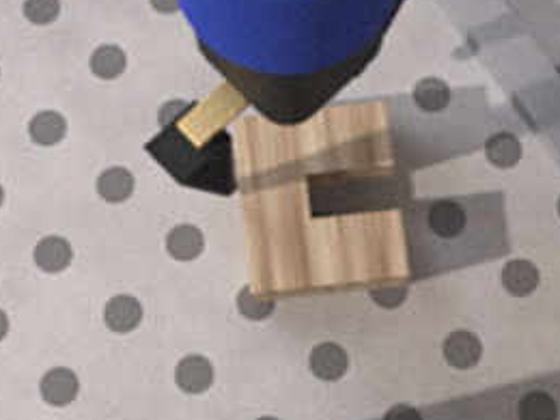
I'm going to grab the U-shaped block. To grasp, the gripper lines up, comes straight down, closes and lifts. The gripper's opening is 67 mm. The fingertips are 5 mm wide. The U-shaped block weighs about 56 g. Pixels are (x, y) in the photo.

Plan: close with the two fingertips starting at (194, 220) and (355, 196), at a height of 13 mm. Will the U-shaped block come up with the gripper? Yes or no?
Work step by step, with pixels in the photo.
Way in: clear.
The fingers overlap it by 11 mm from their tips.
Width at the pads: 26 mm
Once gripped, the pads press on it head-on.
Weight: about 56 g
Center of mass: (313, 202), 15 mm horizontally from the middle of where it's gripped
The pads can hold that.
Answer: Yes
